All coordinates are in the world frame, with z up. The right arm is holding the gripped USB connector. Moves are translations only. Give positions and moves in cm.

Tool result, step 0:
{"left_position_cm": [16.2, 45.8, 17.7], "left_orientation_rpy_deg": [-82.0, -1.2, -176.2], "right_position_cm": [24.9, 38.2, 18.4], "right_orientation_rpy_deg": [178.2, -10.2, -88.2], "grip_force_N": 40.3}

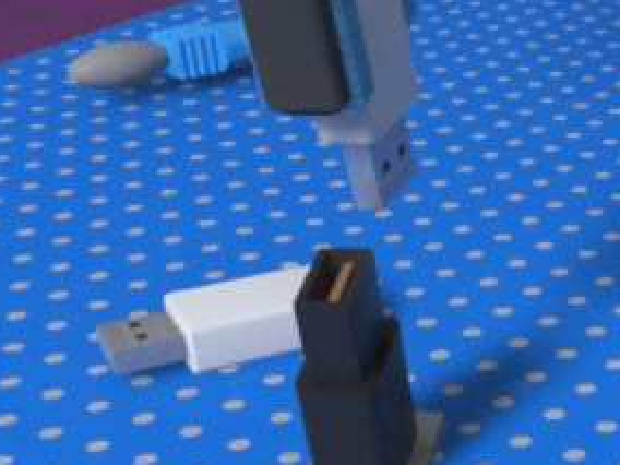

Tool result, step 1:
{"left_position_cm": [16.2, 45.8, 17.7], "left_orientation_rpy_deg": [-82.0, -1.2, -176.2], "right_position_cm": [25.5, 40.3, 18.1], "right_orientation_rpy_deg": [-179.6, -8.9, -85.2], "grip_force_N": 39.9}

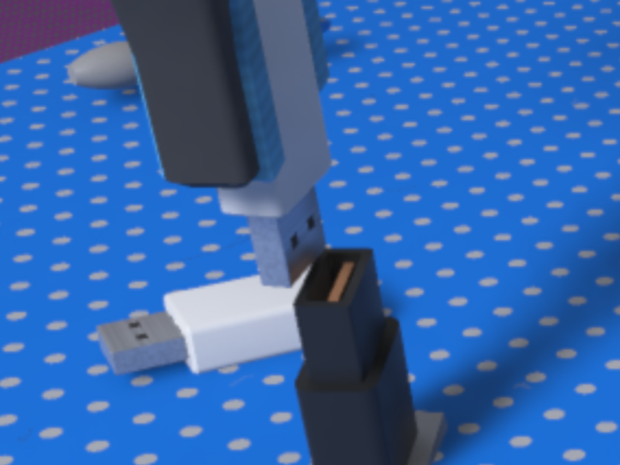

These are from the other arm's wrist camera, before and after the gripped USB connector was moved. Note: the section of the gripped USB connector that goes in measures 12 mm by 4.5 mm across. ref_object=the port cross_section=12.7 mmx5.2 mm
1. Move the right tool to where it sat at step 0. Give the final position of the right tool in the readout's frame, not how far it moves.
[24.9, 38.2, 18.4]
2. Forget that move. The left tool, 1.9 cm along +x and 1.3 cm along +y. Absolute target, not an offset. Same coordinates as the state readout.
[18.1, 47.1, 17.7]
